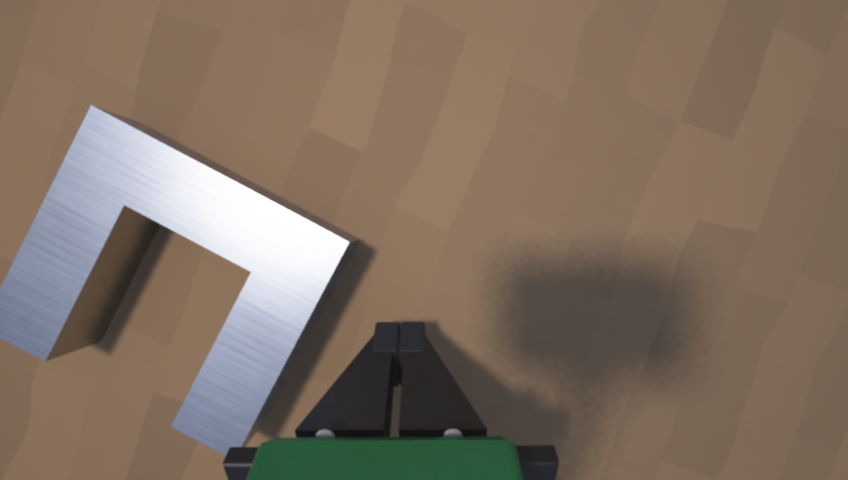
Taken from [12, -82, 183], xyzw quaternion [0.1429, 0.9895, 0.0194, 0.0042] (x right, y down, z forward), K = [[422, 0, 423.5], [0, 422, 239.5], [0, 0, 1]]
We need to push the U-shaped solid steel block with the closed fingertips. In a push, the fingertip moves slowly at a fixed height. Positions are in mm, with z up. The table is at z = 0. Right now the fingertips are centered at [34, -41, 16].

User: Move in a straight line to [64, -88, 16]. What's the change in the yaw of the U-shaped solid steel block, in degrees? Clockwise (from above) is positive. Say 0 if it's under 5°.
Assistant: -14

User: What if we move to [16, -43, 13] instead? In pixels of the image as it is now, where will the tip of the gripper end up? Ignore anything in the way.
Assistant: [442, 318]

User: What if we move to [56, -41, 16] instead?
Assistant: [348, 354]

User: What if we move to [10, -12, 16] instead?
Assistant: [479, 389]
